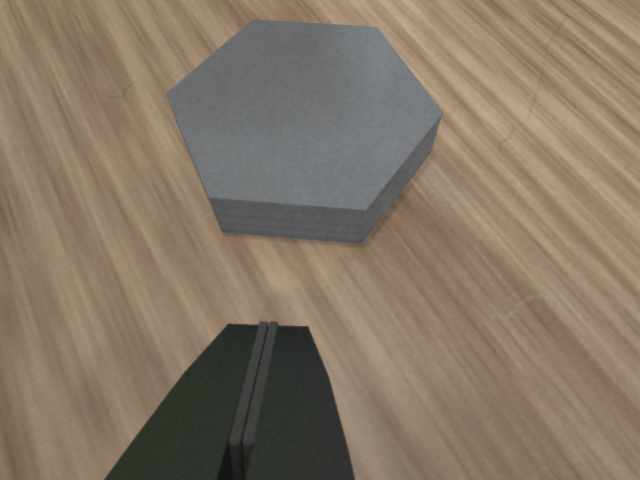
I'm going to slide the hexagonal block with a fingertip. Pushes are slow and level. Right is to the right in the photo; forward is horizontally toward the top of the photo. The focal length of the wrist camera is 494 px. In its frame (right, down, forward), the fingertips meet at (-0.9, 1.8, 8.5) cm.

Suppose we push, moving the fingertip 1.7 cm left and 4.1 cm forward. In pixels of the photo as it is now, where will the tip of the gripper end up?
(201, 156)

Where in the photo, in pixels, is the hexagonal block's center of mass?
(303, 124)

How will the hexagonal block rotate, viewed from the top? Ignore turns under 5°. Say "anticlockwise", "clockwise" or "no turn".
clockwise
